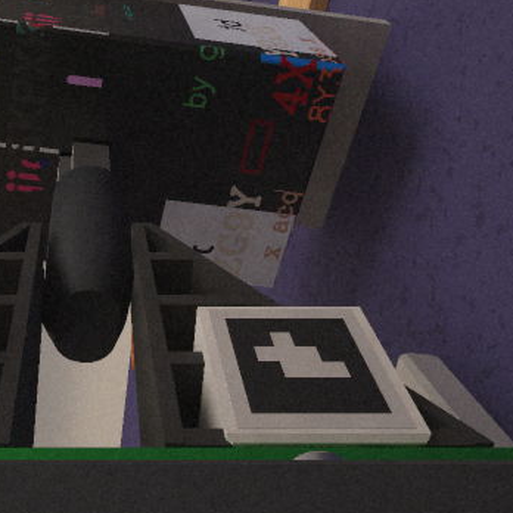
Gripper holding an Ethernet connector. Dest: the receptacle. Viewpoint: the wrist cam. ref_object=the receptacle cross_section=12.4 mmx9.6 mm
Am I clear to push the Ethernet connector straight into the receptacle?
Yes. It's lined up and straight, so guide it straight in.
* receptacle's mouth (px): (88, 167)
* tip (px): (87, 170)
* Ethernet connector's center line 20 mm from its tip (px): (87, 227)
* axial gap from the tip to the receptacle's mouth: 1.1 mm
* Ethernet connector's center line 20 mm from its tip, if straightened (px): (86, 227)
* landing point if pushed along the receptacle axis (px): (87, 167)
